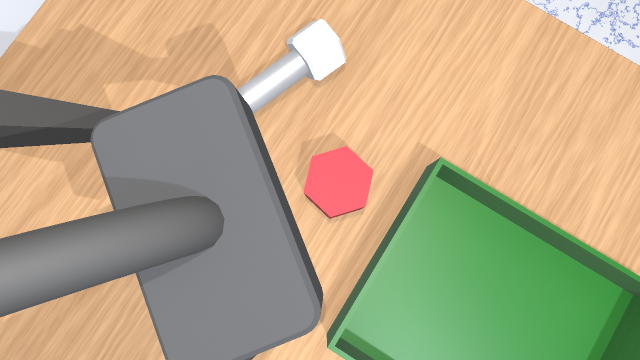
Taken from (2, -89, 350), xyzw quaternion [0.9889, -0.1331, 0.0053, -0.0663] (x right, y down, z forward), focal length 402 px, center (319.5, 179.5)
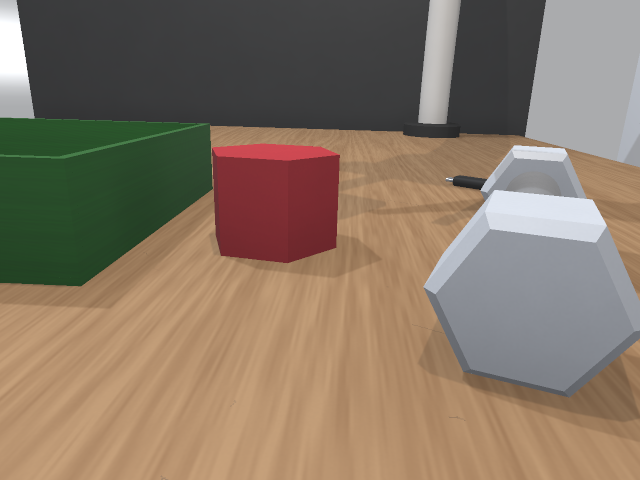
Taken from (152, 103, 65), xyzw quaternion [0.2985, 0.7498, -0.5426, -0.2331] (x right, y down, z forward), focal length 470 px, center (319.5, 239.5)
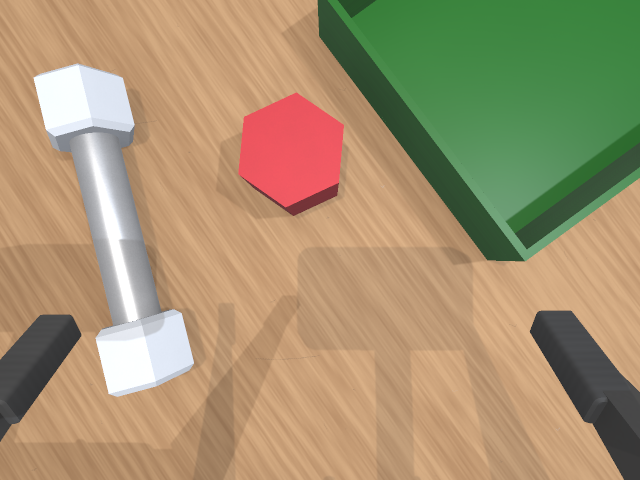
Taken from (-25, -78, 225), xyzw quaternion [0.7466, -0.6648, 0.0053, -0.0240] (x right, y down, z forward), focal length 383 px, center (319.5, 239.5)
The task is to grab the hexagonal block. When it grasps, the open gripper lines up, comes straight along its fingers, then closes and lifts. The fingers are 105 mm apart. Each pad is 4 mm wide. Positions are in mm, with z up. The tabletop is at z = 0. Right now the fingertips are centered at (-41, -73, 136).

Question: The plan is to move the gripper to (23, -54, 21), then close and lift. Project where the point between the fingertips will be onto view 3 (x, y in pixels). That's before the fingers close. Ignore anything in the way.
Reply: (294, 163)

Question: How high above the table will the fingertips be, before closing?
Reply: 21 mm

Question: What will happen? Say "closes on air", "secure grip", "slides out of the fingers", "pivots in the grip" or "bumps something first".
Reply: secure grip
